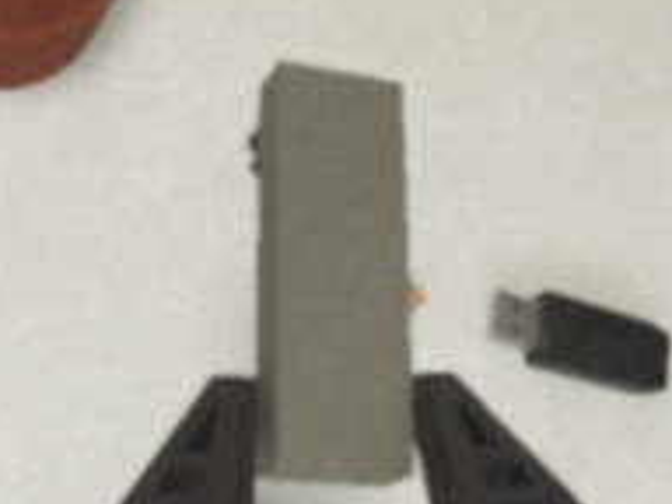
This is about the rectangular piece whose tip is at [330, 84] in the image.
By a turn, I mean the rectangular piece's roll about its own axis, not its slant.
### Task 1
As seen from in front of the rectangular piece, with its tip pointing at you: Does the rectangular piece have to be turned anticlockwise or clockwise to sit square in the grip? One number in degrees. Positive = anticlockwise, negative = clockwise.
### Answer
-20
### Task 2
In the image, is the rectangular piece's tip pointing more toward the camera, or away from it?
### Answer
away
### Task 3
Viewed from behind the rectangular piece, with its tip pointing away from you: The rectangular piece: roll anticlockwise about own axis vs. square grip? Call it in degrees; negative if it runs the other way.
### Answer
-20
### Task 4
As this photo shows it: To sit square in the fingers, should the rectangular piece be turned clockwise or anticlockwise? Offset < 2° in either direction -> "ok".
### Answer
anticlockwise
